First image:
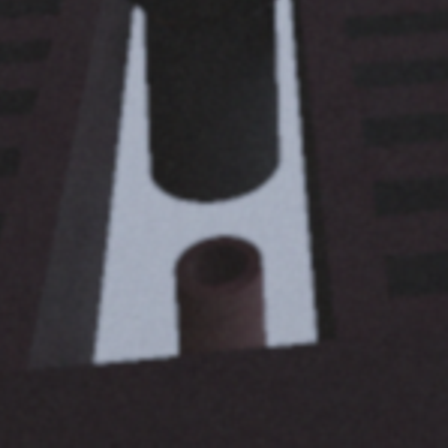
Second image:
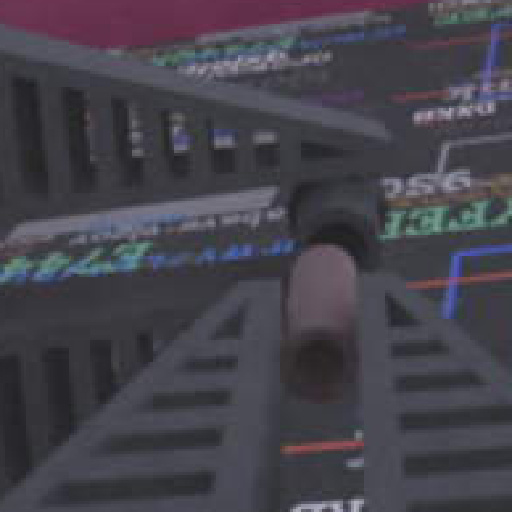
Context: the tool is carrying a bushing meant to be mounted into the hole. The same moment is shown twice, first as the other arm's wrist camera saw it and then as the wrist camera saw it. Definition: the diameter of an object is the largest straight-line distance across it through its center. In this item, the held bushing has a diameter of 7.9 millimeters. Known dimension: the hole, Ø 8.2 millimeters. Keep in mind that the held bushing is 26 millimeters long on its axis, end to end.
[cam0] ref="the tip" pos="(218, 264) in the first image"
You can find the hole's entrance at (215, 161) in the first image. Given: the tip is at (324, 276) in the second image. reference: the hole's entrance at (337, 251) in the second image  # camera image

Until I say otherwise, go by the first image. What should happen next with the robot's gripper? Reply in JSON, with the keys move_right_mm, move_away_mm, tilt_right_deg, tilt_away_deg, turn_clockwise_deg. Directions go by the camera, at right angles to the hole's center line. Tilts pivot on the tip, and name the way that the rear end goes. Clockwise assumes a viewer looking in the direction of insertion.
{"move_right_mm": 0.0, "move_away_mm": 1.5, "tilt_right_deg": -1, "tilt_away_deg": 0, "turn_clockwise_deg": 0}

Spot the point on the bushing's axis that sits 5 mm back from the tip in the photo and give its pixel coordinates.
(221, 316)

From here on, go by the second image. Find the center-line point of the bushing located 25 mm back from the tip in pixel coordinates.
(318, 361)

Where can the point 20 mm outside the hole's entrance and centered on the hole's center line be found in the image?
(336, 310)

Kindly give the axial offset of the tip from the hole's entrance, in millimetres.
9 mm

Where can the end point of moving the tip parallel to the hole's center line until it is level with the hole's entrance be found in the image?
(325, 252)

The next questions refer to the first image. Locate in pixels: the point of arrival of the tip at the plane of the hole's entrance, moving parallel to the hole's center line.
(215, 172)

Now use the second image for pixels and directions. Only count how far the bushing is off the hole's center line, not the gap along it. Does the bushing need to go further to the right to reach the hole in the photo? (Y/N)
Y

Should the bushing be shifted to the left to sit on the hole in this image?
No
